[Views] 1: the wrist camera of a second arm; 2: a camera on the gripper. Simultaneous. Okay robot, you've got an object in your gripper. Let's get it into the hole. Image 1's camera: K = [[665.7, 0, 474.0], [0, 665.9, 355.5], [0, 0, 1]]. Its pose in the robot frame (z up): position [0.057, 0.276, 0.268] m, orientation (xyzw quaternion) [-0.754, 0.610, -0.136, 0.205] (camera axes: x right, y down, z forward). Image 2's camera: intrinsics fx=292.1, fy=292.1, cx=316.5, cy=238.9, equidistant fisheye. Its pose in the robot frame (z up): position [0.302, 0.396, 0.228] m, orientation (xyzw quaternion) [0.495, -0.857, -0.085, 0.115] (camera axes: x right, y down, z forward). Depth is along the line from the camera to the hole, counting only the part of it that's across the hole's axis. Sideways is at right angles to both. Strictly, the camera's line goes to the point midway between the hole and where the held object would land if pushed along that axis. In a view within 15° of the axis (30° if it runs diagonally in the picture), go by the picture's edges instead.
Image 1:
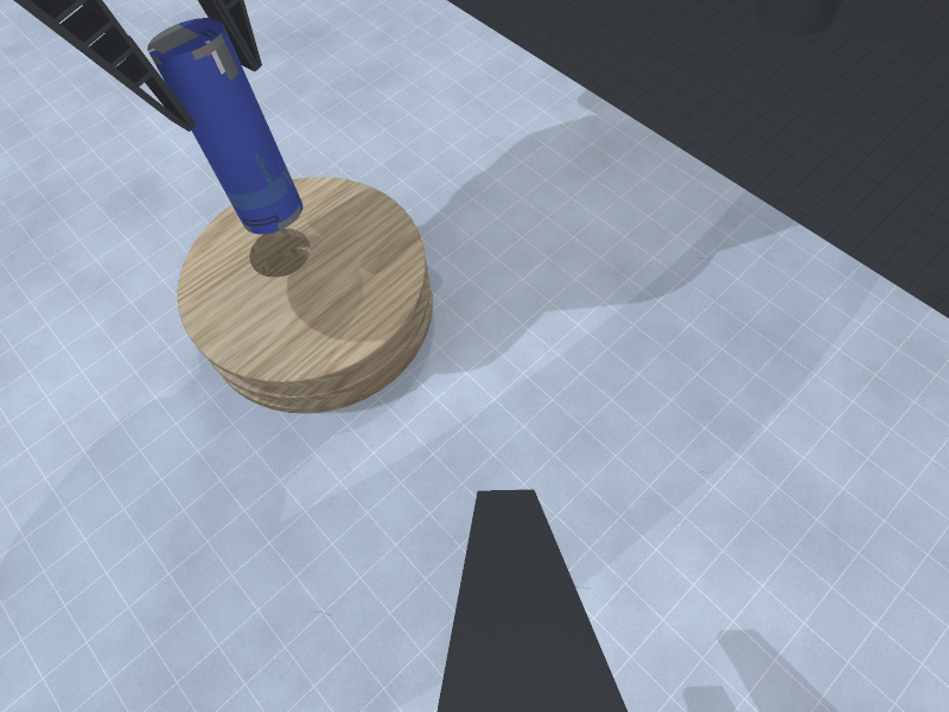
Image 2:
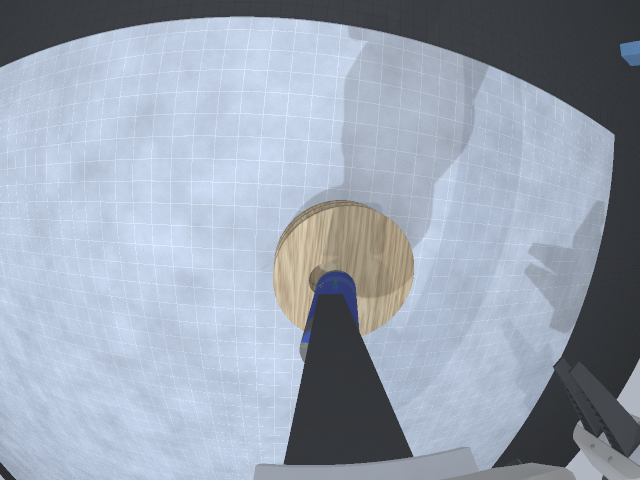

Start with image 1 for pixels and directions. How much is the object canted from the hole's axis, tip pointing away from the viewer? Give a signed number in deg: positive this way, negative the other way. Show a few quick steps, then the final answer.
Tip at (272, 213)
50 mm back along its center line: (218, 103)
If it were straight, that would be at (228, 118)
The difference has a component of 20.6 px away from the viewer
At about 1.91 px/mm, that's 20.6 / 1.91 = 10.8 mm
Its tail end leans asin(10.8 / 50) = 12° that way, so its tip points toward the viewer
So: -12
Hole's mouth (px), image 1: (279, 252)
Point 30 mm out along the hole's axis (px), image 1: (257, 207)
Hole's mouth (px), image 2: (327, 280)
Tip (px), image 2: (336, 288)
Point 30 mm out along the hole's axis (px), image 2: (334, 298)
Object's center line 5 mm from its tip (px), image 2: (335, 291)
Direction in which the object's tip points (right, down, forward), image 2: [0.09, -0.20, 0.98]
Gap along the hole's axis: 24.3 mm
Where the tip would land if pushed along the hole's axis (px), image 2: (330, 275)
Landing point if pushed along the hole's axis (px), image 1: (289, 249)

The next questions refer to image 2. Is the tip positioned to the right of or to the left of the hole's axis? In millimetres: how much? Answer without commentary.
Right, 3.5 mm

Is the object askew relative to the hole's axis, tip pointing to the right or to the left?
Right
